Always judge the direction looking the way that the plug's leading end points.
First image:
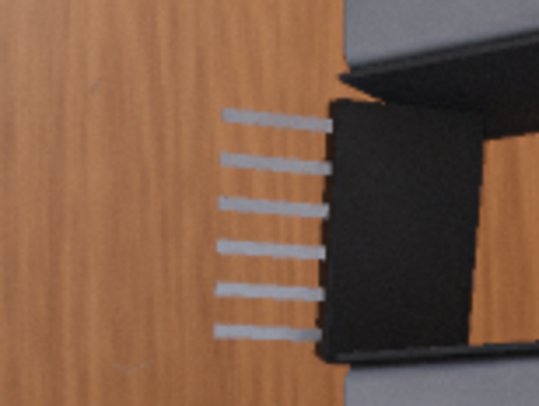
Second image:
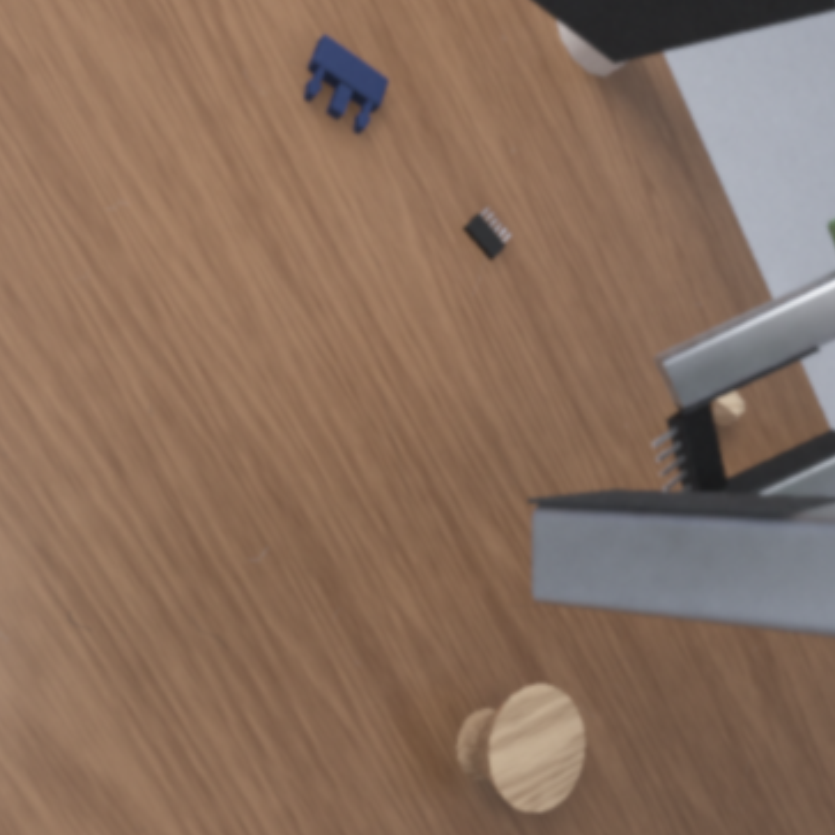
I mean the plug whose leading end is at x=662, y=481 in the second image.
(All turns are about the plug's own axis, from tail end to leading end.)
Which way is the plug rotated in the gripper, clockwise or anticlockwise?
anticlockwise
